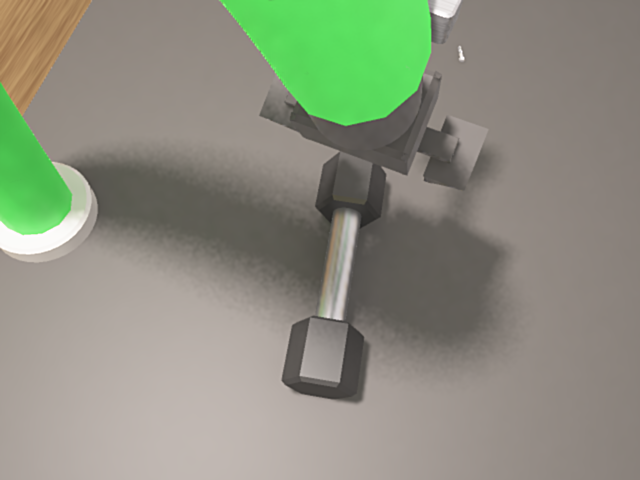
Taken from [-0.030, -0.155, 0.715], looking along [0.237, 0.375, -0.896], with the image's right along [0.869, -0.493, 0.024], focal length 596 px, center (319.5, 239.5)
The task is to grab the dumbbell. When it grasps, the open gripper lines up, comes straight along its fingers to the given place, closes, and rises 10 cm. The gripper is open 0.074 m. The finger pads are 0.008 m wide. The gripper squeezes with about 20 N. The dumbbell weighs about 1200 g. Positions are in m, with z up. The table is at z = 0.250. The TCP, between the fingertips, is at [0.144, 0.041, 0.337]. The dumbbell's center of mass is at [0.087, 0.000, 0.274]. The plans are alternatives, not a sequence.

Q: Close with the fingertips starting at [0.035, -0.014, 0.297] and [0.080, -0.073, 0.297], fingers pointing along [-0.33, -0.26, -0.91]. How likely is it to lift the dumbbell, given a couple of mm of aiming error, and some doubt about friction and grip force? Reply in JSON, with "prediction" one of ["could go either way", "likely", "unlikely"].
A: {"prediction": "unlikely"}

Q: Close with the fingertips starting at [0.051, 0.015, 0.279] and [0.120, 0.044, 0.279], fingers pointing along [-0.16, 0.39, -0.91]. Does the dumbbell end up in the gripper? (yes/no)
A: no

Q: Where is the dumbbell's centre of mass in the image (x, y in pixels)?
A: [338, 268]

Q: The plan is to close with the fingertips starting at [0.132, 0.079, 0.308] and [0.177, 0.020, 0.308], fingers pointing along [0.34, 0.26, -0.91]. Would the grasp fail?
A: Yes.

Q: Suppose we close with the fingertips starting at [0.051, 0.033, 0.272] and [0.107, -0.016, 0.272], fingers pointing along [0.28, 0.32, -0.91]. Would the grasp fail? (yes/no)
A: no
